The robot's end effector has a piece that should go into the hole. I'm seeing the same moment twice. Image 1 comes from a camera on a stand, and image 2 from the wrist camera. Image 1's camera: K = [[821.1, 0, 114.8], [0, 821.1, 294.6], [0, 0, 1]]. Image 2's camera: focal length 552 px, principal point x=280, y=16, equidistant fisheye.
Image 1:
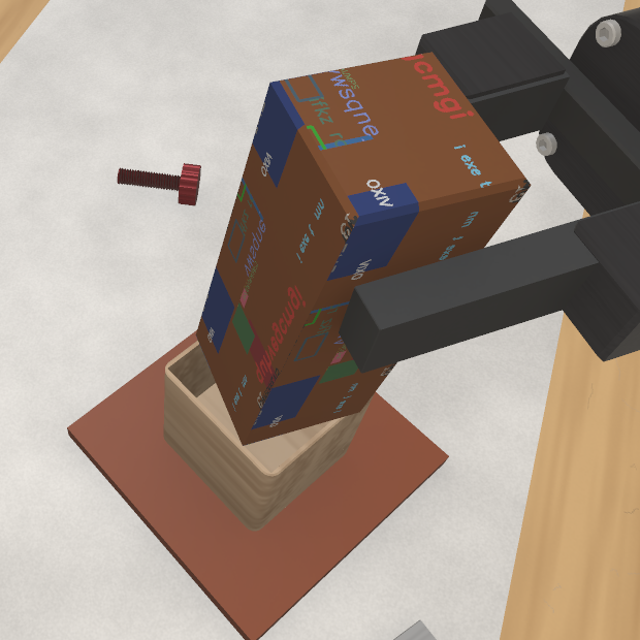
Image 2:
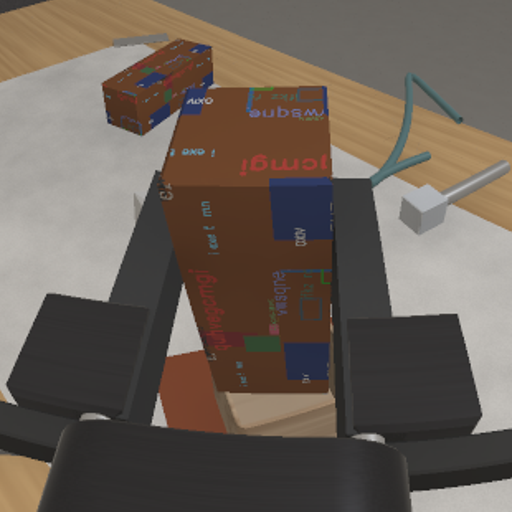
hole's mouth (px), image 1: x=270, y=375
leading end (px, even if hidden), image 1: x=275, y=374
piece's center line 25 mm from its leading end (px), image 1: x=301, y=322
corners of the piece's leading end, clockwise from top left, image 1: x=200, y=339, x=303, y=313, x=353, y=411, x=244, y=442
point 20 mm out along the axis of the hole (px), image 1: x=280, y=333
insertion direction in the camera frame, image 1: [0.04, 0.56, 0.83]
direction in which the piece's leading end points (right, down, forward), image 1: [-0.06, 0.54, 0.84]
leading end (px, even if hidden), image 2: x=275, y=350
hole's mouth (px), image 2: x=282, y=360
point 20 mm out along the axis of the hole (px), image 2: x=283, y=321
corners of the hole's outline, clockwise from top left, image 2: x=208, y=329, x=316, y=303, x=363, y=388, x=241, y=425
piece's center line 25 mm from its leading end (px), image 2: x=269, y=305
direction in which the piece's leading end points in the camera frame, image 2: [0.05, 0.90, 0.44]
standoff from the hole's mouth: 4.6 mm
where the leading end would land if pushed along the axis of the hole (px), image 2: x=275, y=359
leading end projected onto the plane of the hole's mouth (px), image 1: x=272, y=383
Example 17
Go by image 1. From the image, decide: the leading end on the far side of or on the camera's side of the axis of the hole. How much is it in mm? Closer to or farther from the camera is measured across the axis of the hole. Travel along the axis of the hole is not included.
2.0 mm to the camera's side
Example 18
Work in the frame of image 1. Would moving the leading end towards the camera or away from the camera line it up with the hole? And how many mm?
2.0 mm away
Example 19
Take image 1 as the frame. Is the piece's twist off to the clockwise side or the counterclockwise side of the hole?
clockwise
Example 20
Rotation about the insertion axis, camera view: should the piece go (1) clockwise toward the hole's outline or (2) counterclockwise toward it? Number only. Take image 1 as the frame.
2
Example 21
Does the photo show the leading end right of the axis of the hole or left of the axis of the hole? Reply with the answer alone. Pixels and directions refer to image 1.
right
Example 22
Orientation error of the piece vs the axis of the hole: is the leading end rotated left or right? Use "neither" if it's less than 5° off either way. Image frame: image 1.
left
